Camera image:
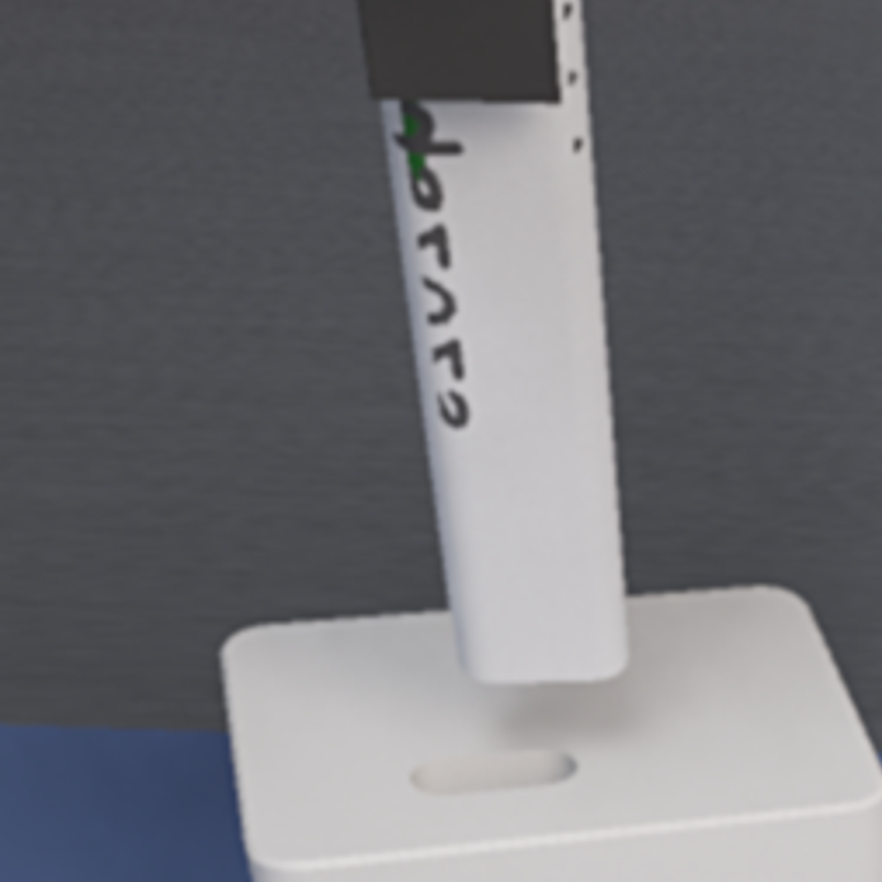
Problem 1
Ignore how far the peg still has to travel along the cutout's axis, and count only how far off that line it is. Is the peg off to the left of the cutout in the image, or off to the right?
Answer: It's off to the right.
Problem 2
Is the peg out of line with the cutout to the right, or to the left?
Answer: right
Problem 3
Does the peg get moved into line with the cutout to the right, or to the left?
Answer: left
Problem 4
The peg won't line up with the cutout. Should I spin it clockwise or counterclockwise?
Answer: Spin it 5° counterclockwise.
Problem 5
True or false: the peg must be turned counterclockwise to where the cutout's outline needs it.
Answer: True
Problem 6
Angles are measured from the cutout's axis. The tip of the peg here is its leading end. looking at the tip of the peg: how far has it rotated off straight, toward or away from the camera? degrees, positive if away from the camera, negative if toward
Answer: +12°
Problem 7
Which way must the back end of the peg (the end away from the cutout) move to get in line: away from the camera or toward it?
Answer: Away from the camera
